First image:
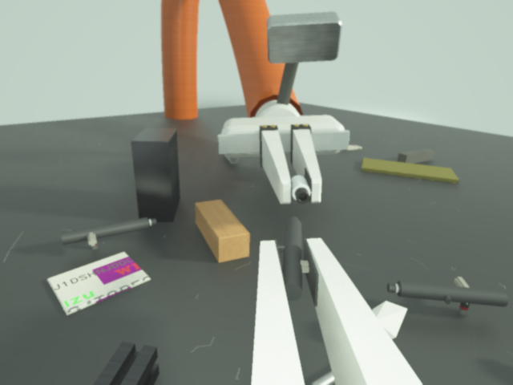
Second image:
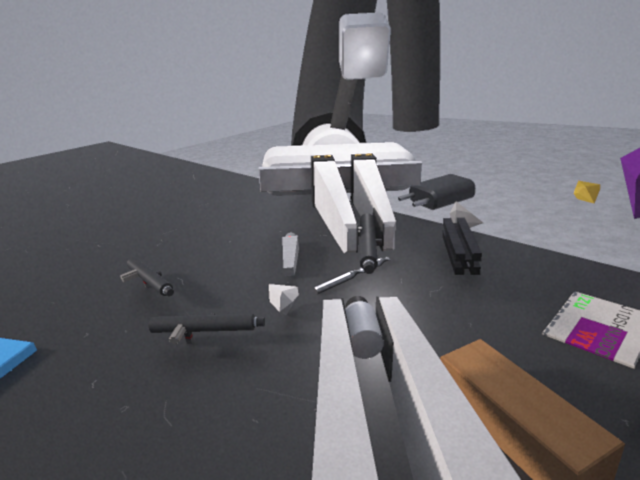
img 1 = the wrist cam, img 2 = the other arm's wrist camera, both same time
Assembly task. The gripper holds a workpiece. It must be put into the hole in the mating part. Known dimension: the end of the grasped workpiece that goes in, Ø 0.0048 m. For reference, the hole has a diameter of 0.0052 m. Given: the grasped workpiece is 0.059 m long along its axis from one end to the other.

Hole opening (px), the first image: [302, 197]
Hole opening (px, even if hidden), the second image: [356, 305]
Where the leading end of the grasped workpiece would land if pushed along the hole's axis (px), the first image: [288, 198]
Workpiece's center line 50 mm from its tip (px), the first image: [291, 277]
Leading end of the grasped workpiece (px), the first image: [293, 220]
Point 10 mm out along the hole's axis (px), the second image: [353, 291]
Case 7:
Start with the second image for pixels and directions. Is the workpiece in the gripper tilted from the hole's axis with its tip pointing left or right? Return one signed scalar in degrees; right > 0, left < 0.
-8
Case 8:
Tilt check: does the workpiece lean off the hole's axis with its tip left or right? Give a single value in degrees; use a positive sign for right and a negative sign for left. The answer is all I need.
-8
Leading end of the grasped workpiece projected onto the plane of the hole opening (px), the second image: [380, 304]
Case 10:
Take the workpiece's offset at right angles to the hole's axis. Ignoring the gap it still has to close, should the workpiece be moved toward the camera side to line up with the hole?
Yes
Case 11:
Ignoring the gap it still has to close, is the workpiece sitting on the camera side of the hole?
No
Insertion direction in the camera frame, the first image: [-0.02, -0.40, 0.92]
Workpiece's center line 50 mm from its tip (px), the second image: [367, 226]
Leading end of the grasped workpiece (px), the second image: [369, 269]
